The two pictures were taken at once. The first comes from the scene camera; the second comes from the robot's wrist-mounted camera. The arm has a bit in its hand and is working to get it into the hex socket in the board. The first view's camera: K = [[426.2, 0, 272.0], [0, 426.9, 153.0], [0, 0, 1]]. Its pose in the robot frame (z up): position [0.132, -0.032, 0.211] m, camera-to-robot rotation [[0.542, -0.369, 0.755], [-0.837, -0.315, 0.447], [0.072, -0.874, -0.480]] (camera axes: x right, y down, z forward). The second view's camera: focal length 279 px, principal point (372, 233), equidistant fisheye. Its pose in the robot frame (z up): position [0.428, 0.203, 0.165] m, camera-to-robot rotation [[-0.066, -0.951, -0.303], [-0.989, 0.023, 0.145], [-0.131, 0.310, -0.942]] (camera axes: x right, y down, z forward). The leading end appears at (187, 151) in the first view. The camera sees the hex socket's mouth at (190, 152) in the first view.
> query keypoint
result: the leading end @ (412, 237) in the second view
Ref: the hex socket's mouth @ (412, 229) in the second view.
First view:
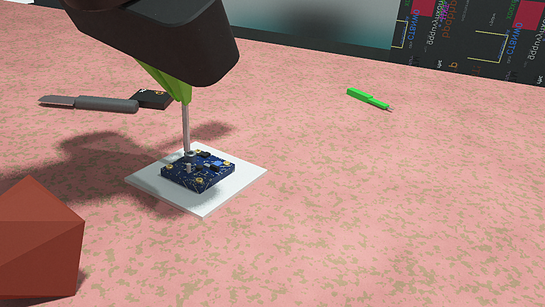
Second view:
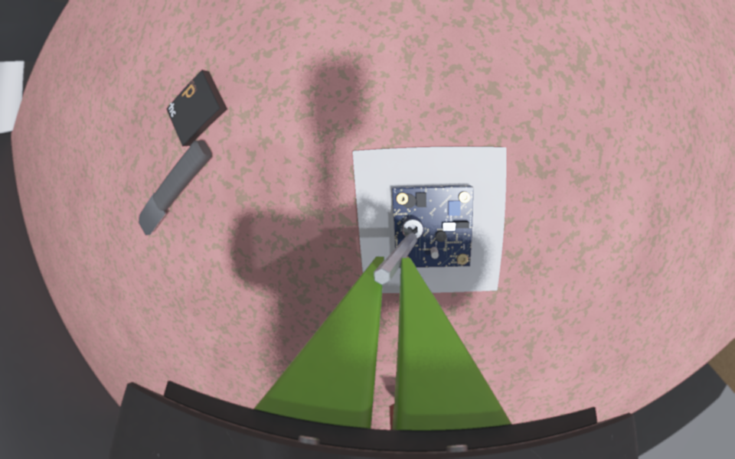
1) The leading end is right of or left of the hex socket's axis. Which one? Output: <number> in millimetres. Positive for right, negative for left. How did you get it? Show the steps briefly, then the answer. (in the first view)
Leading end at (187, 151), hex socket at (190, 152)
Gap along the axis ≈ 3.1 mm
Pushed straight in, it lands at (187, 154)
Its miss has a component of 3.2 px left
Scale that way ≈ 1.13 px/mm
Offset = 3.2 / 1.13 = 2.8 mm
Answer: -2.8
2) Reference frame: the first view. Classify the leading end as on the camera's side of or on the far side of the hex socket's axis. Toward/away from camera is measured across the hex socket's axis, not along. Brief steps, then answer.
The first view: leading end at (187, 151), hex socket at (190, 152)
The second view: leading end at (412, 237), hex socket at (412, 229)
Let g be the gap along the axis, d the offset away from the first view's camera, and s the offset to the right in the first view
s ≈ -2.8 mm
In the first view it looks 1.5 mm out along the axis: 0.88 g + 0.48 d = 1.5
In the second view it looks 4.4 mm out along the axis: 0.3 g - 0.69 d - 0.66 s = 4.4
Solving: g = 3.0 mm, d = -2.4 mm
Answer: camera's side
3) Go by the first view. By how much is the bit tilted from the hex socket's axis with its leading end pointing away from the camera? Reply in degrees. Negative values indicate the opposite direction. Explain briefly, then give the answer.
If it were straight, the bit would be seen about 61° from end-on
It's seen about 73° from end-on
Its rear end leans 73 - 61 = 12° away from the camera, so its leading end points towards the camera
Answer: -12
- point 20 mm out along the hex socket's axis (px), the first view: (189, 132)
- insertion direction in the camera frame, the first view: [-0.07, 0.87, 0.48]
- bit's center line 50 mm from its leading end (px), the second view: (391, 264)
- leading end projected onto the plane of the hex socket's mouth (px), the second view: (412, 236)
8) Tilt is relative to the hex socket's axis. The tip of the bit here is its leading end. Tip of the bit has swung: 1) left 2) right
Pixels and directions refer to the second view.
2
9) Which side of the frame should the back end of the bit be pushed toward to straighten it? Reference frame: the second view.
Right
